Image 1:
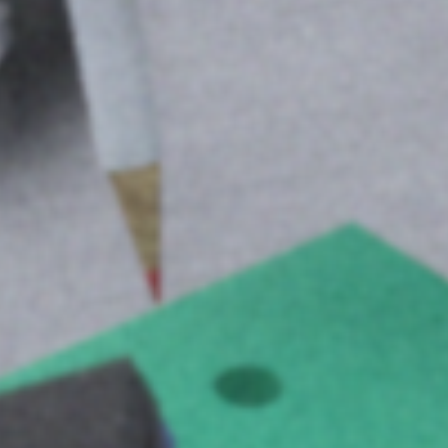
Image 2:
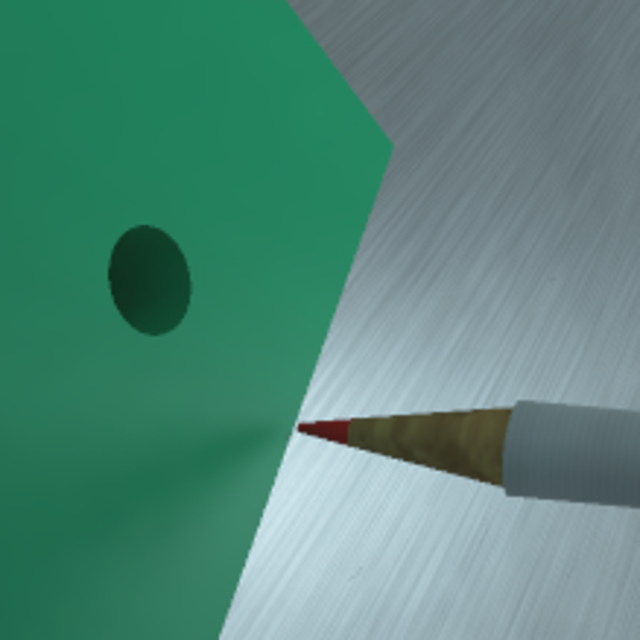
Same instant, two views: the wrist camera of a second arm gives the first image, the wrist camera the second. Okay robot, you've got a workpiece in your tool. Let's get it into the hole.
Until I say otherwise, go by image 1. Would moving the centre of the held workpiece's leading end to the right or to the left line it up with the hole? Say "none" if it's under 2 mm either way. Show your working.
Leading end at [158, 303], hole at [248, 386]
Gap along the axis ≈ 1.1 mm
Pushed straight in, it lands at [158, 310]
Its miss has a component of 92.1 px to the left
Scale that way ≈ 8.61 px/mm
Offset = 92.1 / 8.61 = 10.7 mm
Answer: right

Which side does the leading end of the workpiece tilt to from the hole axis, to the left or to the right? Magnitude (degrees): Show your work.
Leading end at [158, 303]
30 mm back along its center line: [113, 57]
If it were straight, that would be at [159, 79]
The difference has a component of 48.7 px to the left
At about 8.88 px/mm, that's 48.7 / 8.88 = 5.5 mm
Its rear end leans asin(5.5 / 30) = 11° that way, so its leading end points to the right
Answer: right, 11°

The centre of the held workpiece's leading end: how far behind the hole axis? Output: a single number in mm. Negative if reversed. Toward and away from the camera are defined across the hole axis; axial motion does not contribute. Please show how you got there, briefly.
Image 1: leading end at [158, 303], hole at [248, 386]
Image 2: leading end at [299, 427], hole at [151, 280]
Let g be the gap along the axis, d the offset away from image 1's camera, and s the offset to the right in image 1
s ≈ -10.7 mm
In image 1 it looks 9.5 mm out along the axis: 0.8 g + 0.59 d + 0.02 s = 9.5
In image 2 it looks 13.9 mm across the axis (down is positive): 1.0 d + 0.07 s = 13.9
Solving: g = 1.3 mm, d = 14.6 mm
Answer: 14.6

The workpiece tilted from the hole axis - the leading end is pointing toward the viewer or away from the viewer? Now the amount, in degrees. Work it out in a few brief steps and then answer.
If it were straight, the workpiece would be seen about 56° from end-on
It's seen about 73° from end-on
Its rear end leans 73 - 56 = 17° away from the viewer, so its leading end points toward the viewer
Answer: toward, 17°
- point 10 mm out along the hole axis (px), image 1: [251, 313]
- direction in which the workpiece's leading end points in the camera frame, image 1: [0.19, 0.93, 0.33]
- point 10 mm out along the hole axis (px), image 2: [268, 258]
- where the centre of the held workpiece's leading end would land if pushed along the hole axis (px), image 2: [287, 429]

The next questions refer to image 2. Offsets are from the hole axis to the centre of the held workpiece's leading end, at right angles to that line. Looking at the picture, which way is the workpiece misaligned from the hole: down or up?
Down

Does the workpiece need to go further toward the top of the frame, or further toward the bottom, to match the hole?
Further toward the top
